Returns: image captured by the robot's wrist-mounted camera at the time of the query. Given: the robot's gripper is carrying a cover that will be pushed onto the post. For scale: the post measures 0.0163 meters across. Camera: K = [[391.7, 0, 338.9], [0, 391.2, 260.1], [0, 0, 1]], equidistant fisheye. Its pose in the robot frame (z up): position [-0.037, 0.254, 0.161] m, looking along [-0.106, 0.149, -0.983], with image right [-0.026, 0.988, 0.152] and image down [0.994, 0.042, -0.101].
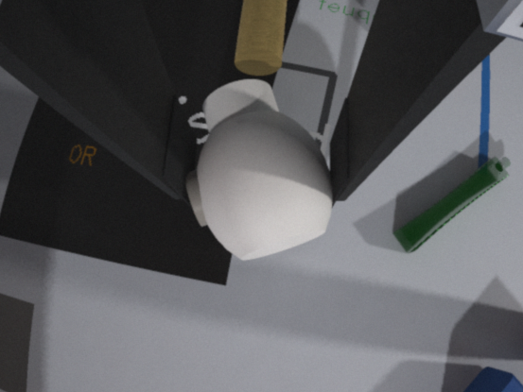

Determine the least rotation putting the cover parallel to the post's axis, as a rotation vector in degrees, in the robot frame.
[0, -1, -19]
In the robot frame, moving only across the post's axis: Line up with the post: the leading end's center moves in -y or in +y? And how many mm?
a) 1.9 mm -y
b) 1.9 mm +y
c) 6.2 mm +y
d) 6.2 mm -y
c
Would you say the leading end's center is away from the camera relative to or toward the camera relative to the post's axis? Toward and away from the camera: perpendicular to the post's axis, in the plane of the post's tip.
away
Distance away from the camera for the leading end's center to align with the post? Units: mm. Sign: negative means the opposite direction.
-3.0
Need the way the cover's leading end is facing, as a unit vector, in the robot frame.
[-0.93, -0.36, 0.01]
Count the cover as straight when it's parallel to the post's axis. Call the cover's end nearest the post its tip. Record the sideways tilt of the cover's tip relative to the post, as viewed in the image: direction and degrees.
Left, 19°
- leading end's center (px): (237, 99)
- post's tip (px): (258, 63)
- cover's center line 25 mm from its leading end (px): (257, 164)
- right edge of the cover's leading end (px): (271, 91)
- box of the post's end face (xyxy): [234, 49, 281, 75]
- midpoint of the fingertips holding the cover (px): (261, 172)
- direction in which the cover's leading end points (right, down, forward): [-0.33, -0.94, 0.03]
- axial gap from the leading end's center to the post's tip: 13.4 mm
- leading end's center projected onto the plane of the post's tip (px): (240, 66)
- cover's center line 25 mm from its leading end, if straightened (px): (231, 167)
